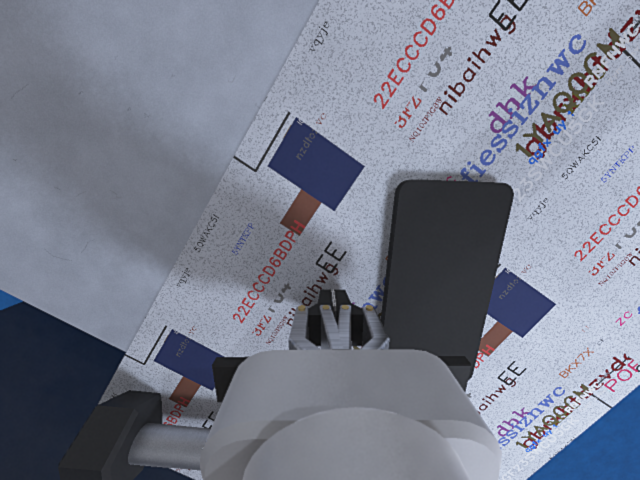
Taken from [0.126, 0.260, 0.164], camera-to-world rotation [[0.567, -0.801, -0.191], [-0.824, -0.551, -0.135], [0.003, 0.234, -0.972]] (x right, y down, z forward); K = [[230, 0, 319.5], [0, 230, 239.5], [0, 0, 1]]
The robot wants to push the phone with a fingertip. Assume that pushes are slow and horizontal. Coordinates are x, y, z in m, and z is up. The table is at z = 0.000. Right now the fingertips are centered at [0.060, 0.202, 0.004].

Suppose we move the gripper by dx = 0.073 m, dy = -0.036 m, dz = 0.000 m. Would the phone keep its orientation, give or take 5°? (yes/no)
no
